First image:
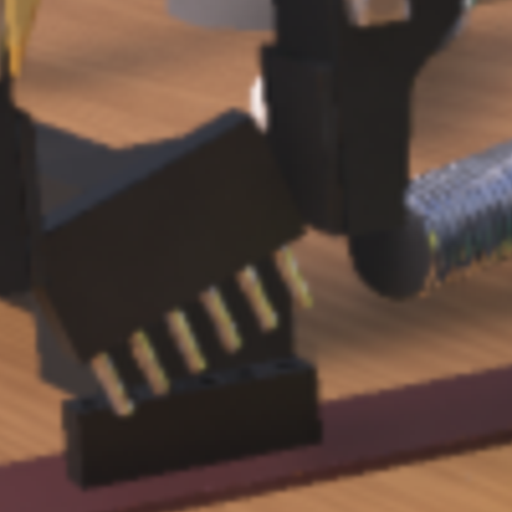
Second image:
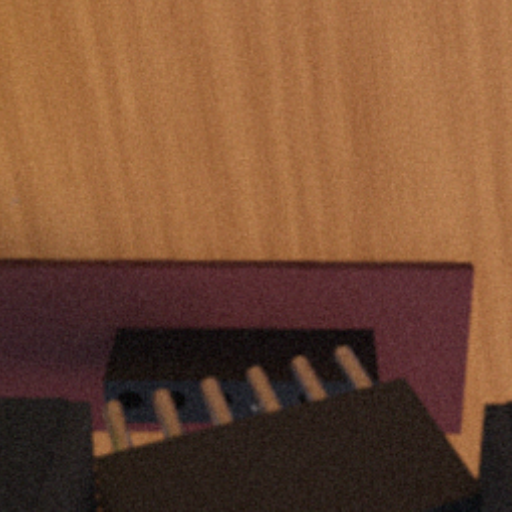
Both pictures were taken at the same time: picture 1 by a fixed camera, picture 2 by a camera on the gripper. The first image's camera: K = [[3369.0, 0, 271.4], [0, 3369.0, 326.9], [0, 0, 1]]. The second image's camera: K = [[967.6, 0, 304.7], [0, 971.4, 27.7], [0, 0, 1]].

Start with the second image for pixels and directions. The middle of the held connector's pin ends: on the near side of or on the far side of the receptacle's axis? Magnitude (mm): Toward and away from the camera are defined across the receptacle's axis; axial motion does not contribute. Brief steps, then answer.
The second image: leading end at (231, 380), receptacle at (242, 402)
The first image: leading end at (215, 357), receptacle at (190, 383)
Let g be the gap along the axis, d the offset away from the second image's camera, and s the offset to the right in the second image
s ≈ -1.3 mm
In the second image it looks -2.1 mm out along the axis: 0.65 g + 0.76 d + 0.01 s = -2.1
In the first image it looks 2.9 mm out along the axis: 0.96 g + 0.28 d - 0.08 s = 2.9
Solving: g = 4.9 mm, d = -7.0 mm
=> 7.0 mm to the near side

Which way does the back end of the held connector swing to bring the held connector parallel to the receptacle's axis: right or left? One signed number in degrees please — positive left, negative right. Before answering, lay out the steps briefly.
Leading end at (231, 380)
10 mm back along its center line: (262, 446)
If it were straight, that would be at (225, 450)
The difference has a component of 36.1 px right
At about 10.34 px/mm, that's 36.1 / 10.34 = 3.5 mm
Its back end leans asin(3.5 / 10) = 20° that way, so its leading end points left
=> +20

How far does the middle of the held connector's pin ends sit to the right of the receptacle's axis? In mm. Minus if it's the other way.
-1.3
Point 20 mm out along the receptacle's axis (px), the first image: (177, 222)
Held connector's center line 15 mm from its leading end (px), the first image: (165, 248)
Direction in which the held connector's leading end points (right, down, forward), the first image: [0.38, 0.84, 0.38]
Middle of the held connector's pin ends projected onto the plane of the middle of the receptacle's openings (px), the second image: (234, 350)
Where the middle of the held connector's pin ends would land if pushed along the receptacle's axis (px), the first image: (218, 397)

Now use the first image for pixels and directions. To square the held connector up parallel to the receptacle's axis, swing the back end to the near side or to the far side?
Far side

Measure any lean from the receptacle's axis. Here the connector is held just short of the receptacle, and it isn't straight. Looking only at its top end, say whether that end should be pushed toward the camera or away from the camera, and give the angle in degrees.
Away from the camera, 7°

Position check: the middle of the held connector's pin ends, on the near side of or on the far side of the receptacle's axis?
Near side

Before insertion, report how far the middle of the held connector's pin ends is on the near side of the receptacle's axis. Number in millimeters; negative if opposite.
+6.2
